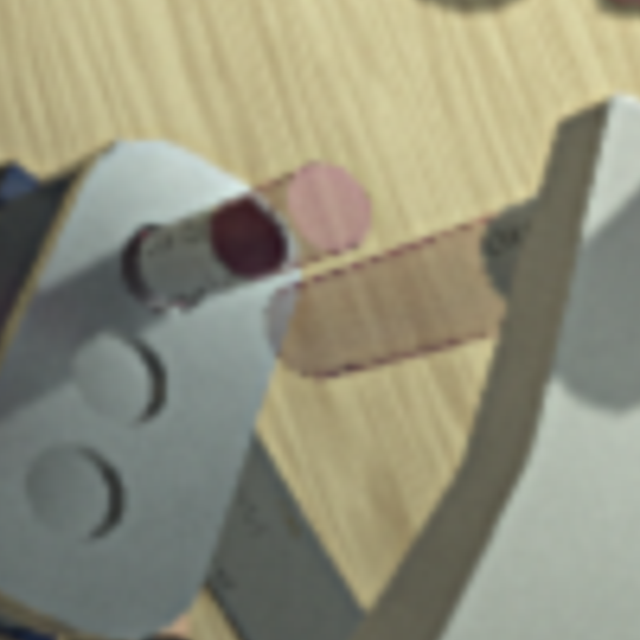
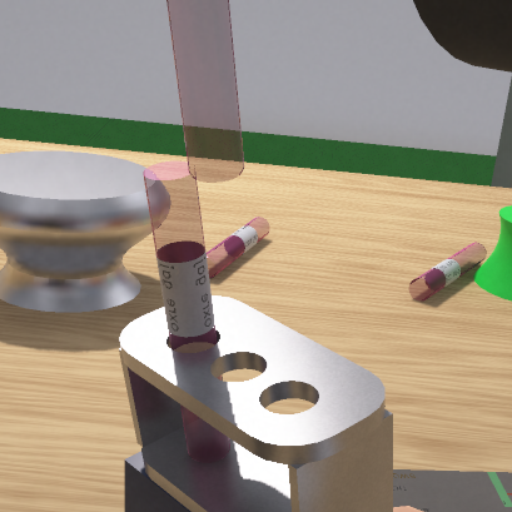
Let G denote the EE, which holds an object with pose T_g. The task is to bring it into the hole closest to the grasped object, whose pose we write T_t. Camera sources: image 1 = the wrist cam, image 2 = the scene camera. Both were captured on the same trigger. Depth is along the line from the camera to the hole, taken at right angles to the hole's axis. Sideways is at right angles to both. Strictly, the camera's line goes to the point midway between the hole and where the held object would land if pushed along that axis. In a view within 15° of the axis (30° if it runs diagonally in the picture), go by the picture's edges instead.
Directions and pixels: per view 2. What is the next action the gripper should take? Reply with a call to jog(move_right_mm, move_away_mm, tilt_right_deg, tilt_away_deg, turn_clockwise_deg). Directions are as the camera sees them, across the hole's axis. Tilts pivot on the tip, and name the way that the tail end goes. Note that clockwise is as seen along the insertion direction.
jog(-0.1, 0.1, 0, 0, 0)
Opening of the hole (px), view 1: (121, 377)
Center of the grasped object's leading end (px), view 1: (307, 332)
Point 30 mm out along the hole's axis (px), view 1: (224, 353)
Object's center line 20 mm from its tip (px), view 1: (406, 303)
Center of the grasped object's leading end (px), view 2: (217, 172)
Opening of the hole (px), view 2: (238, 366)
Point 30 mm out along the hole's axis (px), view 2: (226, 256)
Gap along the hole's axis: 50 mm
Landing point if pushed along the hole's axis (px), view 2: (239, 366)
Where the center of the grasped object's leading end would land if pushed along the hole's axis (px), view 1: (121, 378)
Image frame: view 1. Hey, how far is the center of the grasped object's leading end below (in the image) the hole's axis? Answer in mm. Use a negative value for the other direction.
0
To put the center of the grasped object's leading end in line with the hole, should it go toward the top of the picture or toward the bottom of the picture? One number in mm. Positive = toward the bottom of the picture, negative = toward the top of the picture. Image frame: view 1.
0
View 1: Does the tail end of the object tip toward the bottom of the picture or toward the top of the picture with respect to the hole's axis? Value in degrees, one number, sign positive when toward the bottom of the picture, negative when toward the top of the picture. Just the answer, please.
0
